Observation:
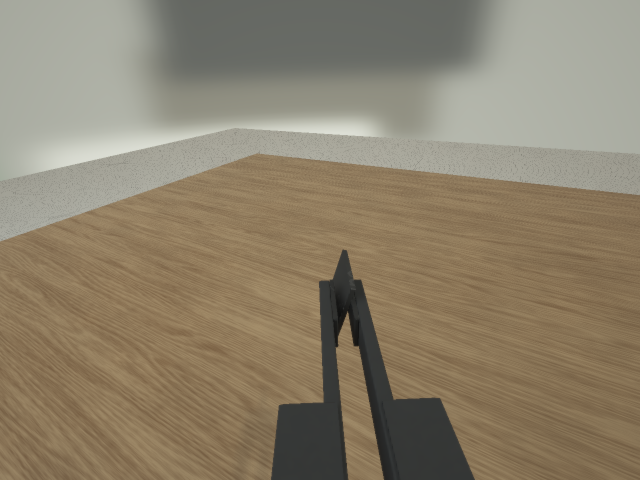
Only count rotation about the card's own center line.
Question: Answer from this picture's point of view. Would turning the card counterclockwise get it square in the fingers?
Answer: yes
